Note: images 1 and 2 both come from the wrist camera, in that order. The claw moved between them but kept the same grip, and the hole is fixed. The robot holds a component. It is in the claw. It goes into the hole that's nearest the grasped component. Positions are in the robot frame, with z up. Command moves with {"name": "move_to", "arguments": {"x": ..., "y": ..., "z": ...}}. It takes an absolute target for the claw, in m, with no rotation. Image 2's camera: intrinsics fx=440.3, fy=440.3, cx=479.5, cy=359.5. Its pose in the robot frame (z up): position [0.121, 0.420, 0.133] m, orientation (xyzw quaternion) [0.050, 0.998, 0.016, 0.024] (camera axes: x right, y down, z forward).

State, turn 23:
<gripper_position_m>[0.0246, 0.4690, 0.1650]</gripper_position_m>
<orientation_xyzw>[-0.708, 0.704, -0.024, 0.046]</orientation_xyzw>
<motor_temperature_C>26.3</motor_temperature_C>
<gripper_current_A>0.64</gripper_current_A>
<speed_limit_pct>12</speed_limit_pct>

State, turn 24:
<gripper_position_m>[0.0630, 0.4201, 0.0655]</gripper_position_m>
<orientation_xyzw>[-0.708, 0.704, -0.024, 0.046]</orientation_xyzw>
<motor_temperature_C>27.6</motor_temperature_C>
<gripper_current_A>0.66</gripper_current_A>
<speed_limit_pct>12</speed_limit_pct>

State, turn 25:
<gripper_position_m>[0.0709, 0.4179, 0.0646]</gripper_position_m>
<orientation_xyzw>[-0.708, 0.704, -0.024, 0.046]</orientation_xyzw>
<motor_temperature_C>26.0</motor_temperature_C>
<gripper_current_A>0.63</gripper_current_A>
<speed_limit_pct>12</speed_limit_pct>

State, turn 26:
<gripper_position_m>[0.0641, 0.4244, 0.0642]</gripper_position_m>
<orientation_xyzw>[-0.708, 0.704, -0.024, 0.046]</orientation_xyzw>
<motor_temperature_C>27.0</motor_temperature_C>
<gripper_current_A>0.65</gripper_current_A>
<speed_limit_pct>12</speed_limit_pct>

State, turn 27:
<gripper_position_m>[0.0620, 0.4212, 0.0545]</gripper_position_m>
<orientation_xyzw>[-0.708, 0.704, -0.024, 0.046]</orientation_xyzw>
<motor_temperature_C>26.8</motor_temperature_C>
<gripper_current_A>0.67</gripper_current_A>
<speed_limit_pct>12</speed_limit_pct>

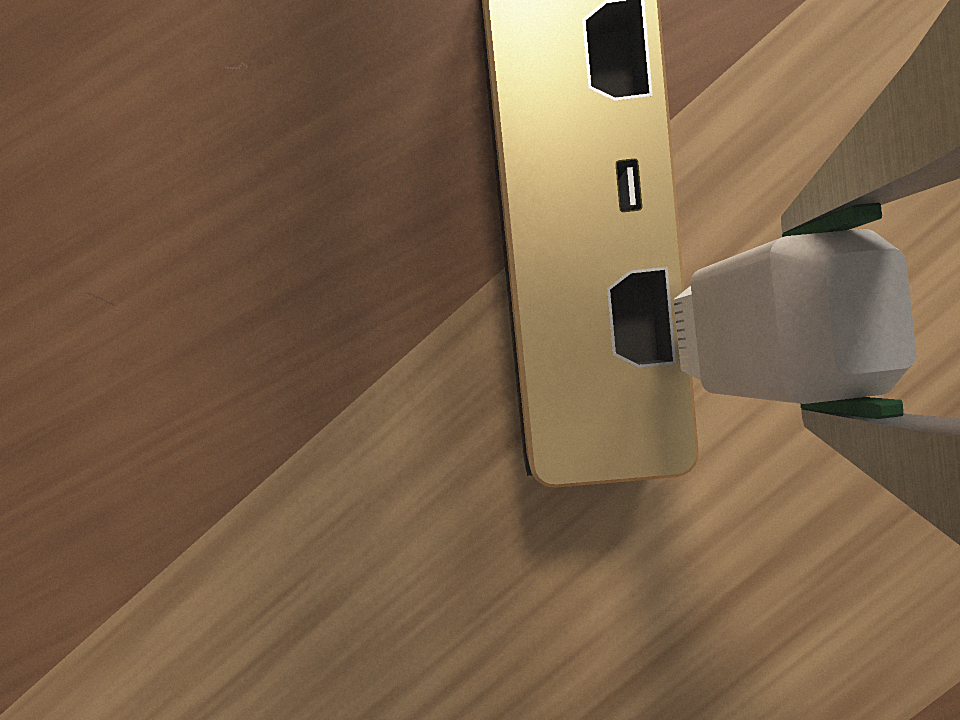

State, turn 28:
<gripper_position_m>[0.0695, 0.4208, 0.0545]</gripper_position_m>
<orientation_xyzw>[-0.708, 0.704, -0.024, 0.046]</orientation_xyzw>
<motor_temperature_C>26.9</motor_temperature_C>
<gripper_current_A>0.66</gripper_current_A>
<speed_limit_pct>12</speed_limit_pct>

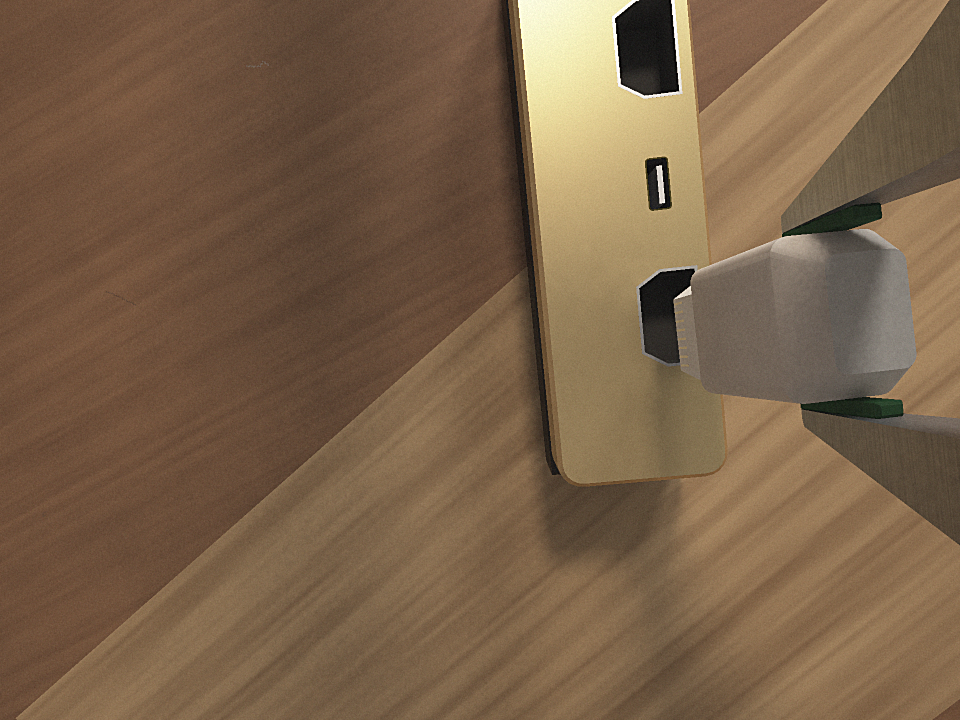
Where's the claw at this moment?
[0.0695, 0.4208, 0.0545]

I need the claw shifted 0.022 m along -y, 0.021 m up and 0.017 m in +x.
{"name": "move_to", "arguments": {"x": 0.0865, "y": 0.3988, "z": 0.0755}}

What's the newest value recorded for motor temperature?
26.9 C
